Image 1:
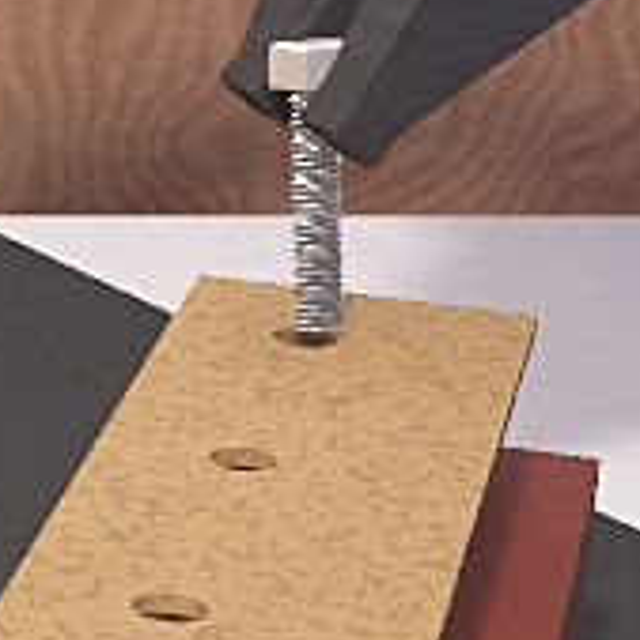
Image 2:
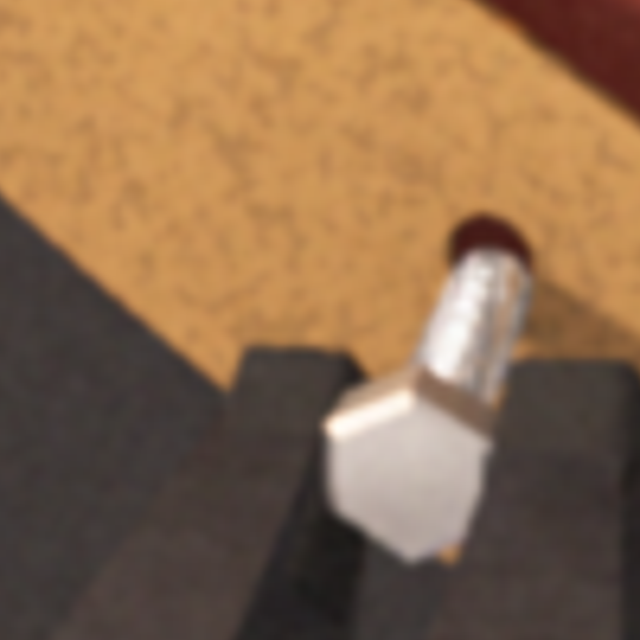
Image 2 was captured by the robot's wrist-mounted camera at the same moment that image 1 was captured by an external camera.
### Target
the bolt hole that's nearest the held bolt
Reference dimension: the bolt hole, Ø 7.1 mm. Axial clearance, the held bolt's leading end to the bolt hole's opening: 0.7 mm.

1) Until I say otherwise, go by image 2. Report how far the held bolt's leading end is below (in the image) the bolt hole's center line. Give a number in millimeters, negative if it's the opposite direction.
2
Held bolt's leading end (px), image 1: (319, 329)
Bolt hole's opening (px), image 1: (304, 337)
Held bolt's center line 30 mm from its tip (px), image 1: (314, 70)
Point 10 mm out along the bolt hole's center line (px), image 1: (311, 254)
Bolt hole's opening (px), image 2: (489, 258)
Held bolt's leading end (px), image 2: (492, 288)
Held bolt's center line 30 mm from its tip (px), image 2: (418, 458)
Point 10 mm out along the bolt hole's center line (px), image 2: (438, 303)
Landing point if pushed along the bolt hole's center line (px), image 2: (495, 284)
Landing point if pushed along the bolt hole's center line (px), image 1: (319, 335)

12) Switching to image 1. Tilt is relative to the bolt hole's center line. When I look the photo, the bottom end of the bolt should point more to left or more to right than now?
left

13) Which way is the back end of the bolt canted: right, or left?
It's canted left.
